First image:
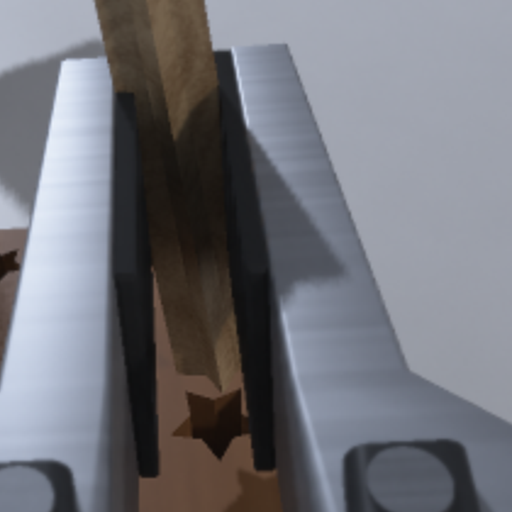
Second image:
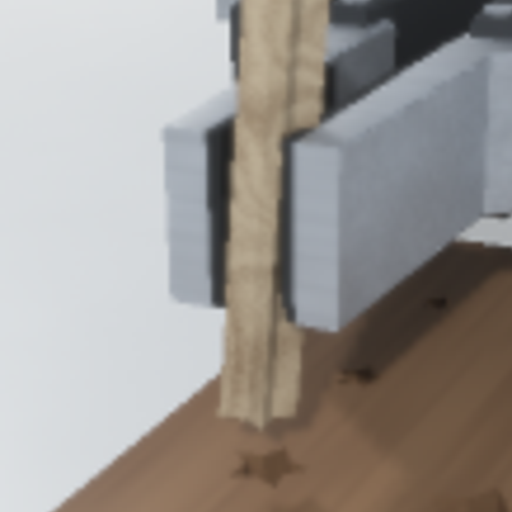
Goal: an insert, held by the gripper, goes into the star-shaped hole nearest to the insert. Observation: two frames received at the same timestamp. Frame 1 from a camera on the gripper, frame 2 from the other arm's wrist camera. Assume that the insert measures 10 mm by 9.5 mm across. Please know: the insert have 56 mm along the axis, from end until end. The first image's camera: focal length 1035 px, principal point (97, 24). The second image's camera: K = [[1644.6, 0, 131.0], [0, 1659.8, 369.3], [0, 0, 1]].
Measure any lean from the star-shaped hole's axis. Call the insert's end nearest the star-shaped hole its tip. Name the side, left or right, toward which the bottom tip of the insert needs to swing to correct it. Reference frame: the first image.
left

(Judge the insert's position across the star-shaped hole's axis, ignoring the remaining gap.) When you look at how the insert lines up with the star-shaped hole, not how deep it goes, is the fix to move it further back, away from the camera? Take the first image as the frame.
No

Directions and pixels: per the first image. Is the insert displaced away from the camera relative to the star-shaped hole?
Yes

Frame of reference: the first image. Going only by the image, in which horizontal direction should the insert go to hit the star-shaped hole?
Leftward
